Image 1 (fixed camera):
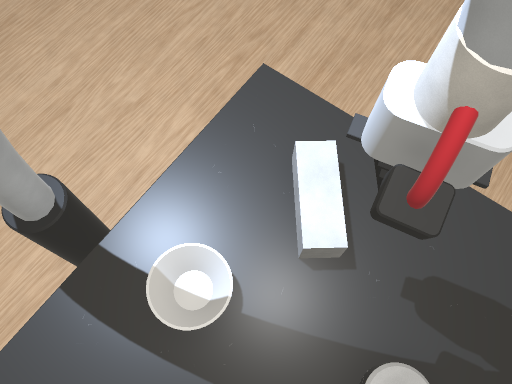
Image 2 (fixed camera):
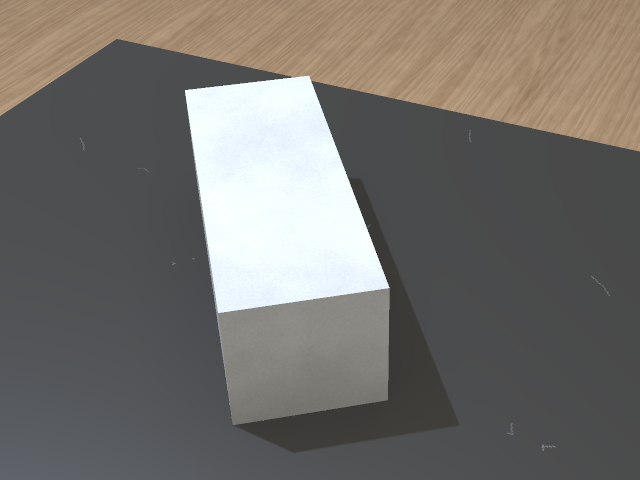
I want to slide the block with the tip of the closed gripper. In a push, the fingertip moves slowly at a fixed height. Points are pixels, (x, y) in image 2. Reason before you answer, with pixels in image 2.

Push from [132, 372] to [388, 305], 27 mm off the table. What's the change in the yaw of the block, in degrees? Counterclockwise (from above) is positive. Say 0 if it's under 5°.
Center of mass: [275, 228]
Looking along the push, its line passes 61 mm right of the center of mass.
Pushing on the right turns it counterclockwise.
Answer: 40
